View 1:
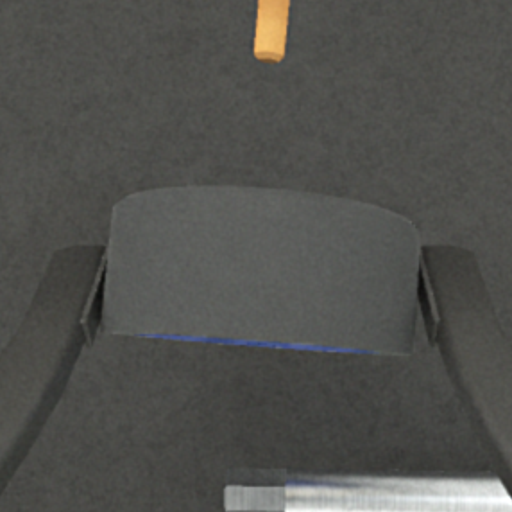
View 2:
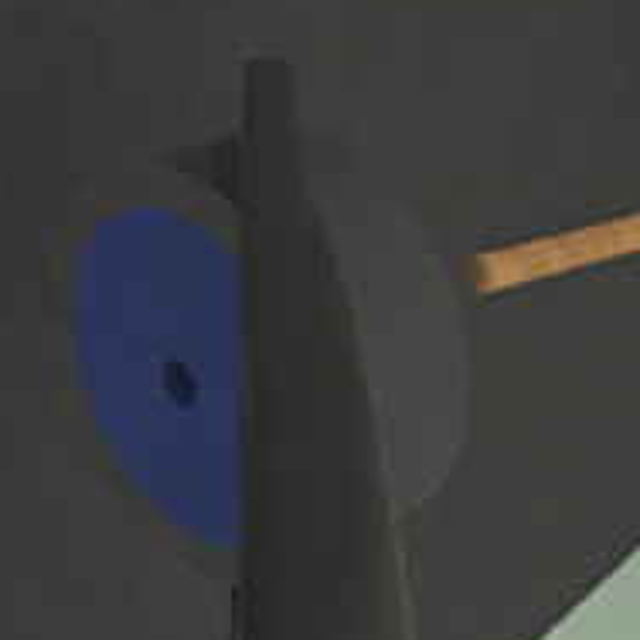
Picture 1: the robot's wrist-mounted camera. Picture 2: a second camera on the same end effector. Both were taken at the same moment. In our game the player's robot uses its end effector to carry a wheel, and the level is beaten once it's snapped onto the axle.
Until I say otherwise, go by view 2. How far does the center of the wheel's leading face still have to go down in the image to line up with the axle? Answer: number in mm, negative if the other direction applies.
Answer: -0.6

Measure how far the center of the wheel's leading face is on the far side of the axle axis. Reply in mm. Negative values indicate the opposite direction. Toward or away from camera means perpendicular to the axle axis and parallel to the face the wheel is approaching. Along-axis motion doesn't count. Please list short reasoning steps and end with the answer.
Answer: View 2: leading end at (308, 327), axle at (475, 276)
View 1: leading end at (267, 221), axle at (268, 60)
Let g be the gap along the axis, d the offset away from view 2's camera, and s the offset downward in view 2
s ≈ 0.6 mm
In view 2 it looks 17.3 mm out along the axis: 0.74 g + 0.68 d = 17.3
In view 1 it looks 21.1 mm out along the axis: 0.97 g + 0.18 d - 0.16 s = 21.1
Solving: g = 21.5 mm, d = 2.1 mm
Answer: 2.1

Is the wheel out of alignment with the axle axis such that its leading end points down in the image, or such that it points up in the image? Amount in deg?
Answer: Up, 6°

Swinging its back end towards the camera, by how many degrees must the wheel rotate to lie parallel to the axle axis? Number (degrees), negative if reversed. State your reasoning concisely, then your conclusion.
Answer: Leading end at (308, 327)
10 mm back along its center line: (233, 359)
If it were straight, that would be at (224, 350)
The difference has a component of 5.8 px closer to the camera
At about 5.38 px/mm, that's 5.8 / 5.38 = 1.1 mm
Its back end leans asin(1.1 / 10) = 6° that way, so its leading end points farther from the camera
Answer: -6
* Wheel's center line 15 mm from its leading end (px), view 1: (258, 331)
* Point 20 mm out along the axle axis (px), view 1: (254, 209)
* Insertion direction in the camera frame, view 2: [0.79, -0.20, 0.57]
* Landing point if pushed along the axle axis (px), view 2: (463, 284)
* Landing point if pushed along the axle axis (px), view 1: (282, 64)

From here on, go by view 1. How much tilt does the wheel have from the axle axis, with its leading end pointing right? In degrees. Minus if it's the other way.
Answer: -1

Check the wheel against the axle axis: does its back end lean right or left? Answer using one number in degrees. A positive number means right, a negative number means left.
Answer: 1

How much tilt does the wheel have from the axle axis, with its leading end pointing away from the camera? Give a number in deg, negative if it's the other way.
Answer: 9

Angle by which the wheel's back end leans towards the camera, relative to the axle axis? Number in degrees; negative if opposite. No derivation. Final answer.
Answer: 9
